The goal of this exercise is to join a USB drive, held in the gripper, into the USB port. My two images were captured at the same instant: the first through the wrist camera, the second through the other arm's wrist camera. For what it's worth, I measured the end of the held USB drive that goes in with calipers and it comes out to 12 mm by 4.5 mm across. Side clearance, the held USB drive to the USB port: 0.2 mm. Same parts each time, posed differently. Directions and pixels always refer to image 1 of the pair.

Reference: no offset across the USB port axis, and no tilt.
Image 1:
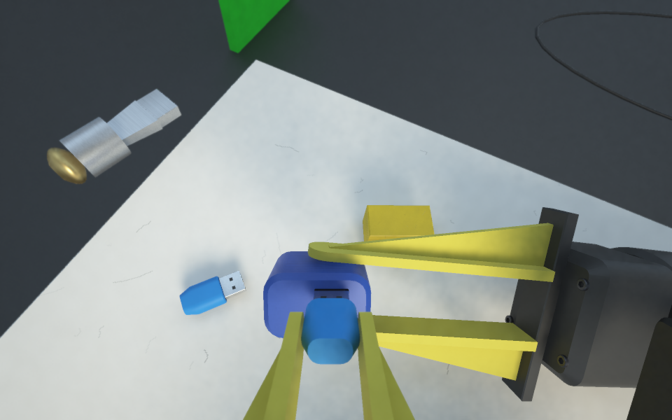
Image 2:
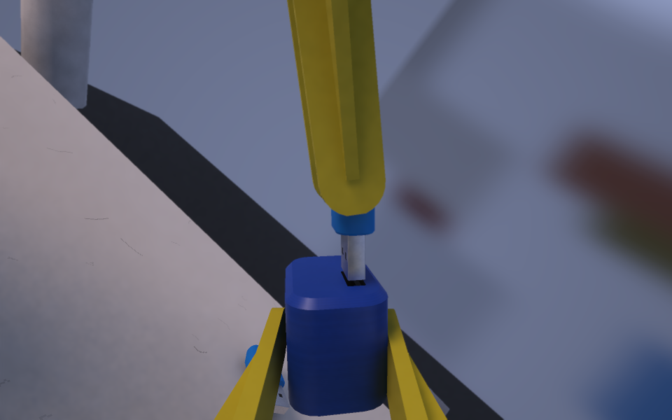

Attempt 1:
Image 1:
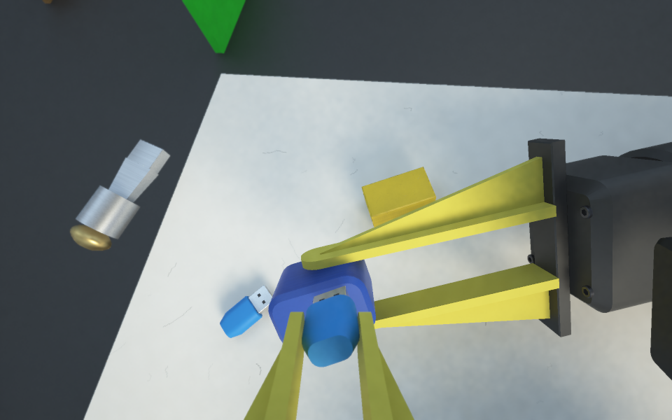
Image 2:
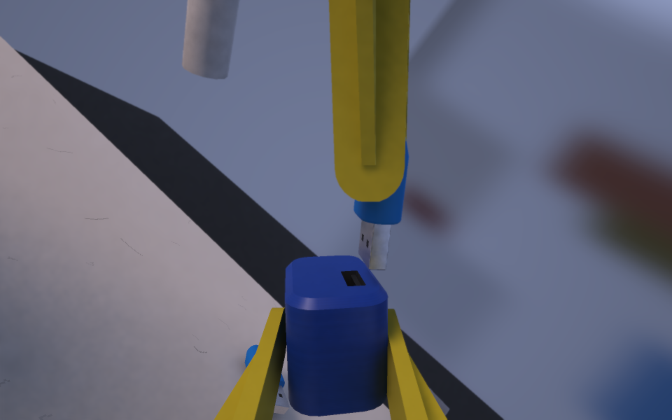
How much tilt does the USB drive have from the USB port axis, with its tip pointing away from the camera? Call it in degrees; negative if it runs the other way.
6.3

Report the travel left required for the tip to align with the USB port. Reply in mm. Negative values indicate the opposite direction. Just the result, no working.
0

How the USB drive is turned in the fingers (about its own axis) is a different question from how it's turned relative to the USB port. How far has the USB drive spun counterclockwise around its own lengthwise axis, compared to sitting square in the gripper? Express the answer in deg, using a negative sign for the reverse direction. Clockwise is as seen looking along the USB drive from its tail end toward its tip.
20.7

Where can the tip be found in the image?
(331, 296)

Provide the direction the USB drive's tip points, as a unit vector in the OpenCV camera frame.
[0.00, -0.18, 0.98]

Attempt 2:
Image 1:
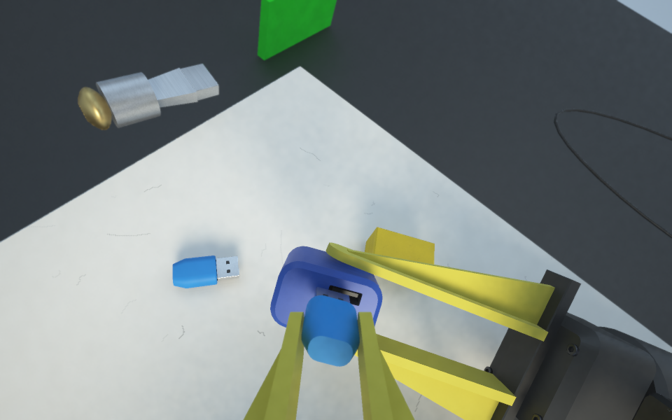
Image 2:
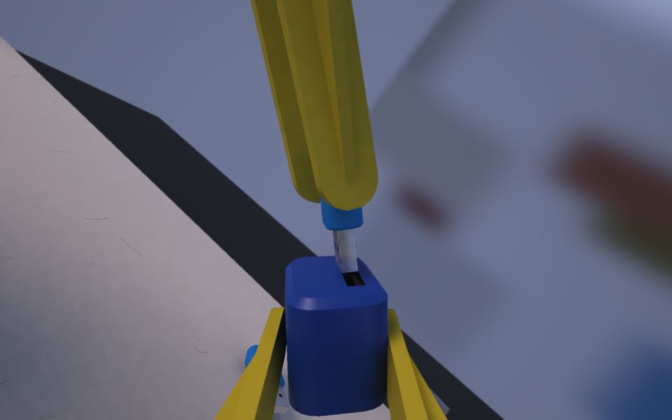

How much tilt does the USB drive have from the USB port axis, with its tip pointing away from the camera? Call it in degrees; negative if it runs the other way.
-4.3

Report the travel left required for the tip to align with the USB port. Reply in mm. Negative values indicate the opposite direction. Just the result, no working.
-5

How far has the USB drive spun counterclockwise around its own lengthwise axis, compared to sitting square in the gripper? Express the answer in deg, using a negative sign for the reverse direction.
-15.8

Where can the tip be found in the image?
(331, 296)

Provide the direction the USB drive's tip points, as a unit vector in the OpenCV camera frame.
[0.00, -0.18, 0.98]
